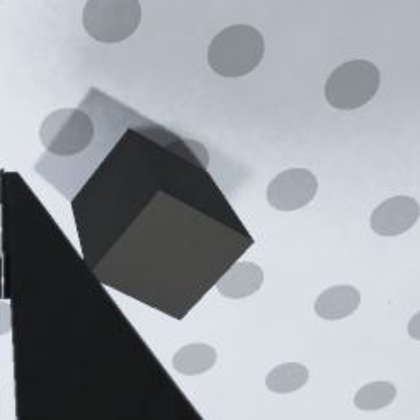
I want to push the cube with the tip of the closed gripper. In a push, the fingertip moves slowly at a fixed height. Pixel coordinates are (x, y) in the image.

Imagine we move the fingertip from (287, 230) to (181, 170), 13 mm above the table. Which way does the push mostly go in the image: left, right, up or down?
left

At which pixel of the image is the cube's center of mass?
(153, 220)

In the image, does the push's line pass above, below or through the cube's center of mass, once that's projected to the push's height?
Above it

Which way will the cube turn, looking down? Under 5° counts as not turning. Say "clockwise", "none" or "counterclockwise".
counterclockwise
